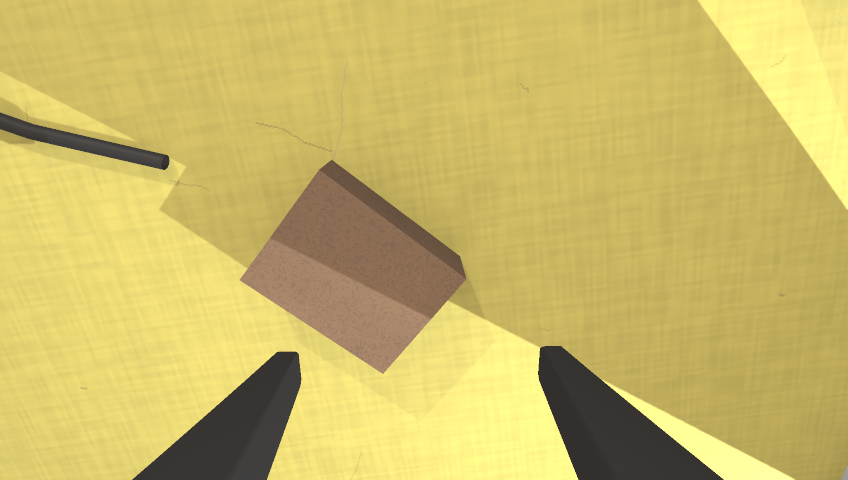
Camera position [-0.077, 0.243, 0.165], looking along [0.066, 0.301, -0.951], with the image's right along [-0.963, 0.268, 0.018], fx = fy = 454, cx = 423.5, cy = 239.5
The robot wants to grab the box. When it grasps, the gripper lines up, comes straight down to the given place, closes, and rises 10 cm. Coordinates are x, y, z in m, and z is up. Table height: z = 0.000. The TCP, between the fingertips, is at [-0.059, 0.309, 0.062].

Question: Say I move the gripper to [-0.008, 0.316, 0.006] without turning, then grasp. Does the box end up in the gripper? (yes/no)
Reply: no

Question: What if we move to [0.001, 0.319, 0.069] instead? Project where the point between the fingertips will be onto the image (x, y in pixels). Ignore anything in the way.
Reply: [208, 468]

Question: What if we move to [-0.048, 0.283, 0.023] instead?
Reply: [365, 241]

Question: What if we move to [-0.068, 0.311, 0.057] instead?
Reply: [452, 355]

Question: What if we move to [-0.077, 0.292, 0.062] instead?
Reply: [469, 293]
